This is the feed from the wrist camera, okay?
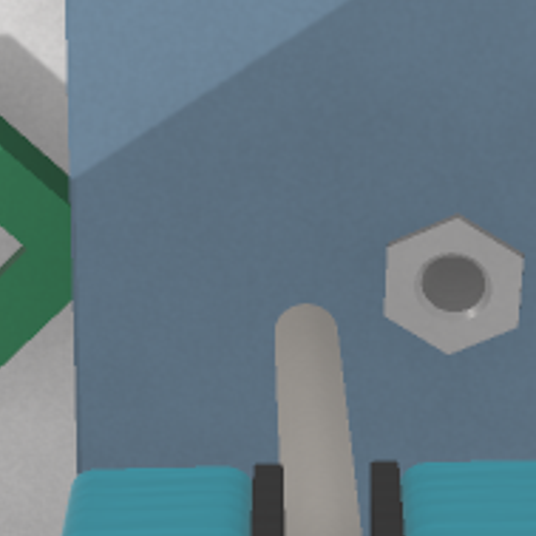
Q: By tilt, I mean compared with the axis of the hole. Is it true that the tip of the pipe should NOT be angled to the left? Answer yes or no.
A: yes
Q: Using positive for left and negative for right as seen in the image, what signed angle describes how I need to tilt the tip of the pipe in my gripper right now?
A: -7.9°
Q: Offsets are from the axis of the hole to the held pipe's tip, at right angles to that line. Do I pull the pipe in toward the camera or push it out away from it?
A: Pull it in toward the camera, 4.2 mm.
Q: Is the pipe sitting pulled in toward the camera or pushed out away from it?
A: Pushed out away from the camera, 4.2 mm.
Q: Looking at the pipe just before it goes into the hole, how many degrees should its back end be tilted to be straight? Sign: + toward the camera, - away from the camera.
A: -8.5°
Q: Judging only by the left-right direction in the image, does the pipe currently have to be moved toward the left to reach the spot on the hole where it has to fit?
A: No
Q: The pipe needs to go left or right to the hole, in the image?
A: Right
